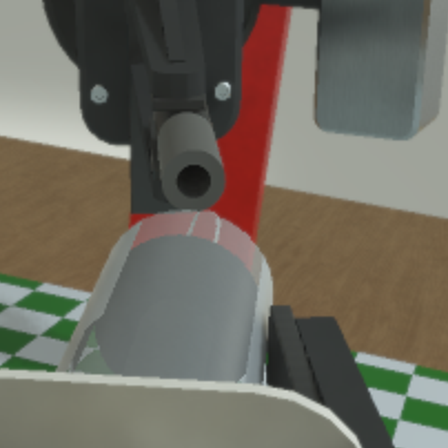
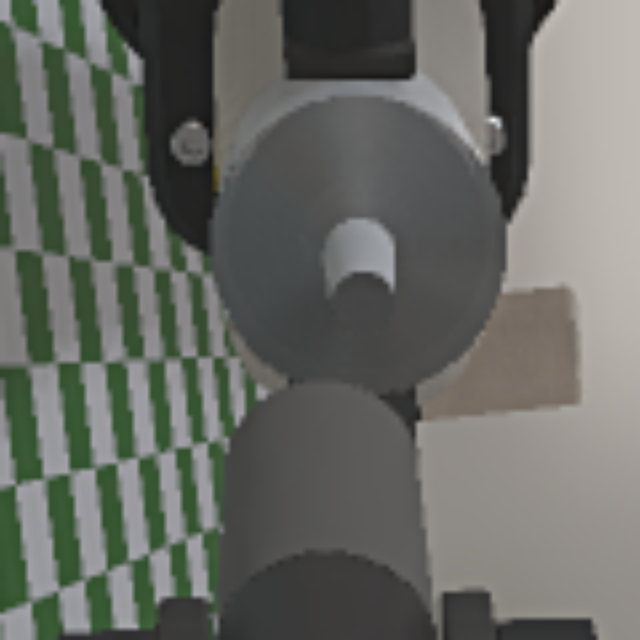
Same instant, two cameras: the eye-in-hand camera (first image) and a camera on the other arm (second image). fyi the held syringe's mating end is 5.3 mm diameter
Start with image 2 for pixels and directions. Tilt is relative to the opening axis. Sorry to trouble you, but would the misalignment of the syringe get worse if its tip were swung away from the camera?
No
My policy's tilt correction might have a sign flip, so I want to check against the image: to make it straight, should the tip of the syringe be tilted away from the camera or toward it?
The tip should be tilted away from the camera.
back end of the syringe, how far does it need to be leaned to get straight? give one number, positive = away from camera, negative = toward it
-10°
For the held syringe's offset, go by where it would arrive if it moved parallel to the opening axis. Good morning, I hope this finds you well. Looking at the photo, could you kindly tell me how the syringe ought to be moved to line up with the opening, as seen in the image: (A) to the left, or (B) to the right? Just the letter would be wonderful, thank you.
A
